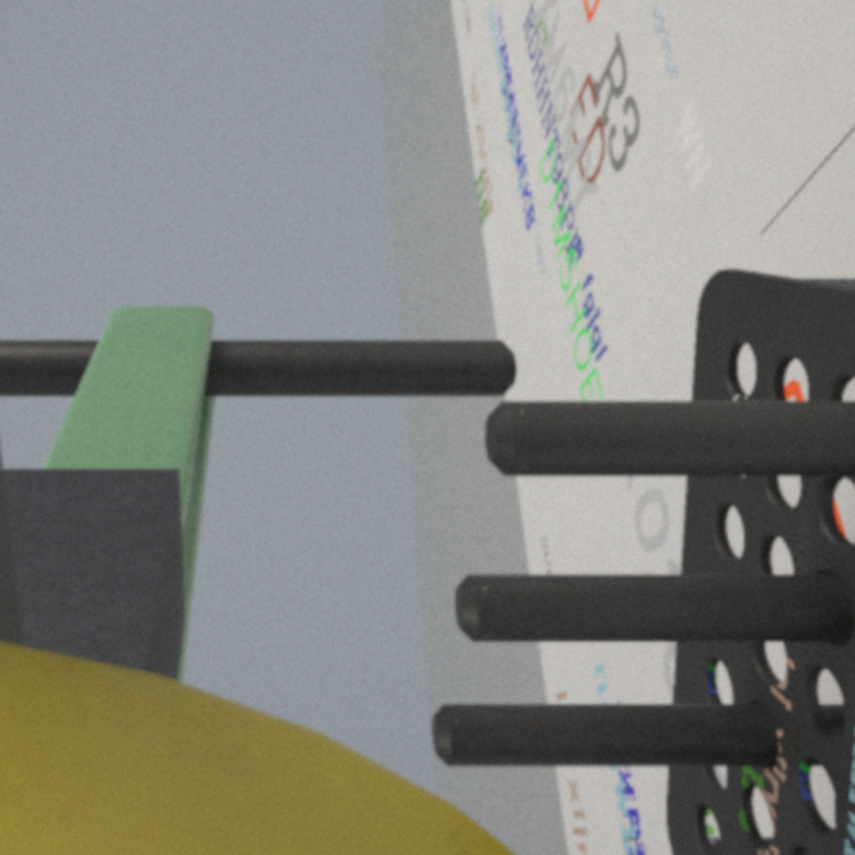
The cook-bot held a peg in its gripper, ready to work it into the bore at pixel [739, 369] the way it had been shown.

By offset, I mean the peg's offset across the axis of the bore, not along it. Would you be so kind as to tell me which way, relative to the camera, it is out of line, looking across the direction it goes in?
Toward the camera
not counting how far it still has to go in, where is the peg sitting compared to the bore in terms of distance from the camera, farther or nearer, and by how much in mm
nearer, 5 mm
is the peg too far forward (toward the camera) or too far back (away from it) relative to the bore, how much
too far forward, 5 mm
